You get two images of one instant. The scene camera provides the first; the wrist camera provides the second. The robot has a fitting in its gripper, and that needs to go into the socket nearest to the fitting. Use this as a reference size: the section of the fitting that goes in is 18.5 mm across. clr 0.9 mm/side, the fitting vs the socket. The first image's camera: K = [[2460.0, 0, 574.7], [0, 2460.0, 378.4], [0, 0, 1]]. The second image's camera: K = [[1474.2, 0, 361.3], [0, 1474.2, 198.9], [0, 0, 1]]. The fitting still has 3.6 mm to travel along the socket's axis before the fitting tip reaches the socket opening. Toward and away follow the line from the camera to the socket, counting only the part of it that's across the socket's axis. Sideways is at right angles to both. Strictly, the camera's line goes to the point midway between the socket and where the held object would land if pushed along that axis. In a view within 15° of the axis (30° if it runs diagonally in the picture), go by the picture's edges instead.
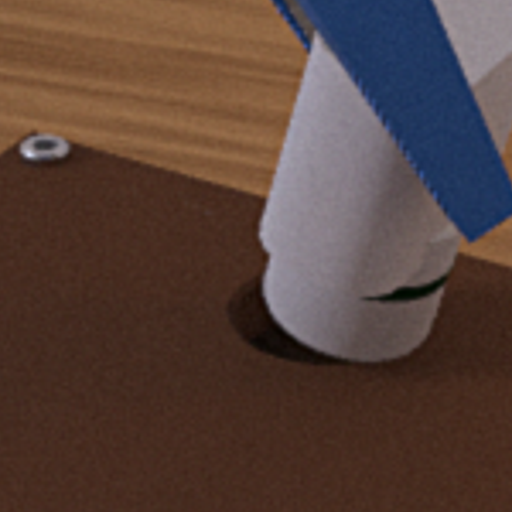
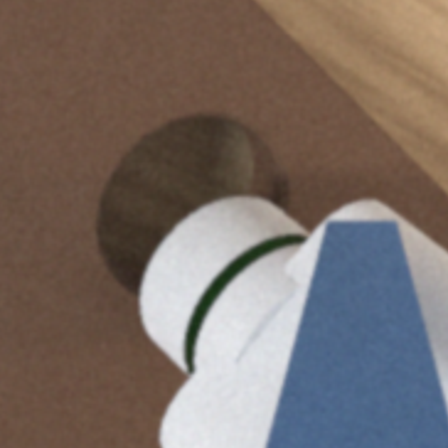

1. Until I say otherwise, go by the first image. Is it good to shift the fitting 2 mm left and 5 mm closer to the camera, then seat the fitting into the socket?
Not yet. That move goes the wrong way. Tilt the fitting's back end 12.8° left and 5.3° farther from the camera, pivoting on its tip. Move the fitting 2 mm left and 5 mm farther from the camera. Then slide it straight in.
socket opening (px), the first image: (326, 312)
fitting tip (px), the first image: (346, 308)
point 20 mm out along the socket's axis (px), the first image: (330, 150)
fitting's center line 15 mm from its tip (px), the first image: (382, 196)
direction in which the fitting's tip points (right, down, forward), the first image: [-0.30, 0.76, 0.58]
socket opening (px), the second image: (196, 210)
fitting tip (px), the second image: (213, 271)
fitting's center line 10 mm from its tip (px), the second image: (270, 323)
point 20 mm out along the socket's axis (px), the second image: (283, 293)
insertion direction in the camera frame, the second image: [-0.49, -0.38, 0.78]
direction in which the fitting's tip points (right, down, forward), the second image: [-0.63, -0.48, 0.61]
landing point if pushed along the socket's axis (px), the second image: (199, 257)
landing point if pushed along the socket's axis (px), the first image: (345, 337)
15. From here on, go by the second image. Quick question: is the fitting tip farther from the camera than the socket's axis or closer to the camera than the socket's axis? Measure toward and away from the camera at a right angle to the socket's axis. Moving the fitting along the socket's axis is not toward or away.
farther
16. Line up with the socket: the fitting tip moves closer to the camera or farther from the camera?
closer
